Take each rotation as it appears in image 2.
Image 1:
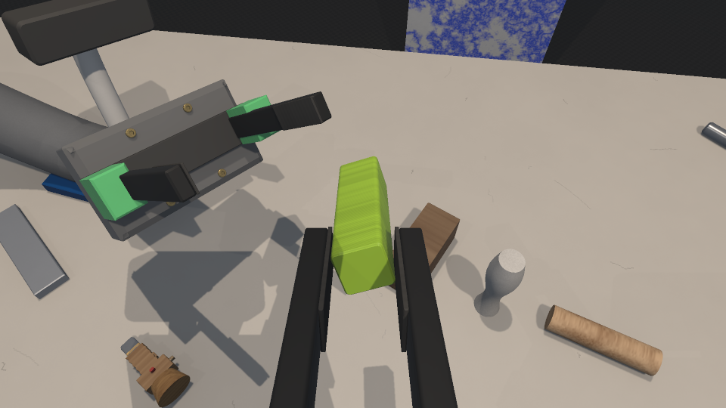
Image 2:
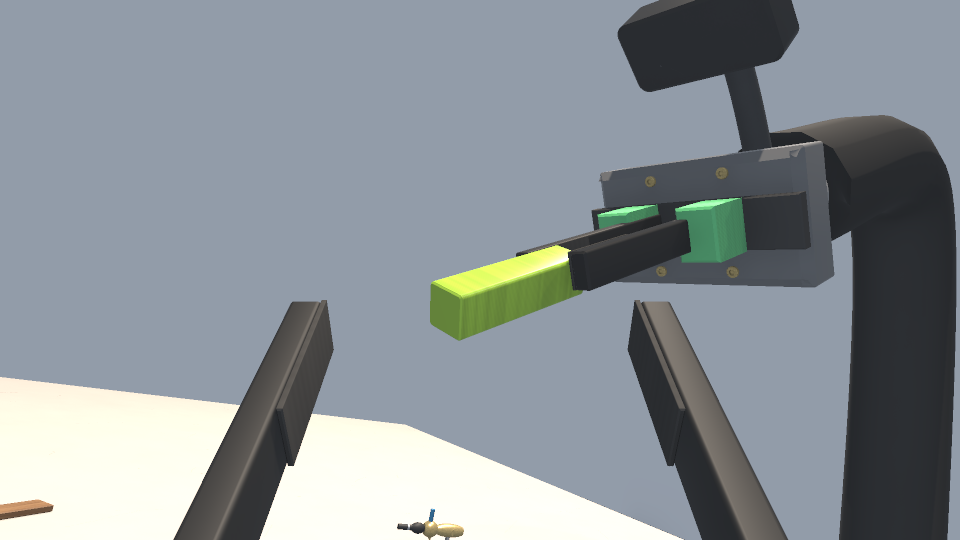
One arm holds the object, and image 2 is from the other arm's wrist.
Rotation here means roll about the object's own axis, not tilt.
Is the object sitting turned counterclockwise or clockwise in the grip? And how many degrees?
18 degrees clockwise
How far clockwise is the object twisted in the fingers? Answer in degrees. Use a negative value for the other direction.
18
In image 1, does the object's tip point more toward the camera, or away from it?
Away
